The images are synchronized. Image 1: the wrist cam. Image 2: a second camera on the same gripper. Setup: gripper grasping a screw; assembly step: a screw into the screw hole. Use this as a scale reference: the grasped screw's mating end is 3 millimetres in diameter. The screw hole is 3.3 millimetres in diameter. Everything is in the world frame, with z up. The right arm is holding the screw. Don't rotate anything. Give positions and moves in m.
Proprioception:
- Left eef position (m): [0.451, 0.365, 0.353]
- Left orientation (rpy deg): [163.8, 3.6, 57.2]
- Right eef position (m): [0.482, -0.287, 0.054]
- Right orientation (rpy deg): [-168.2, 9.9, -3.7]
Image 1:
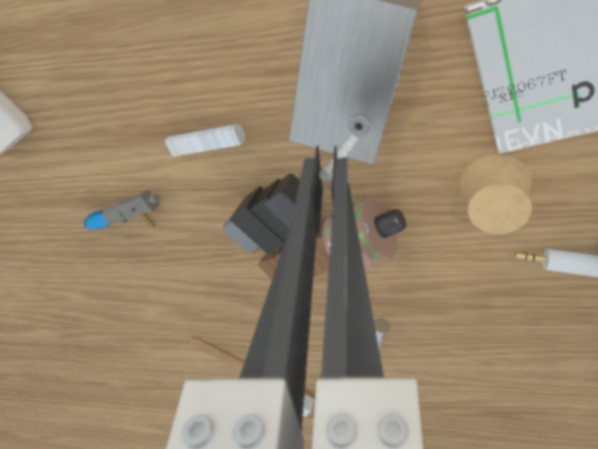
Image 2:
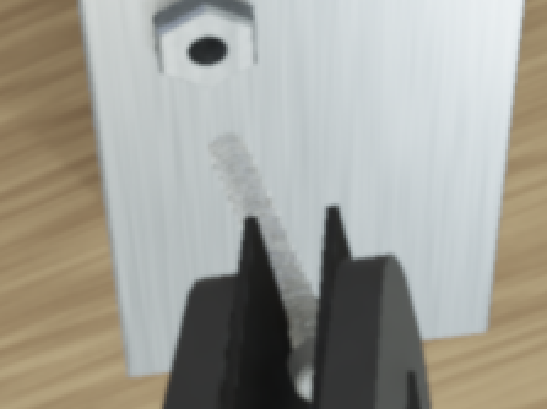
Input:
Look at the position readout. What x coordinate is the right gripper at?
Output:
0.482
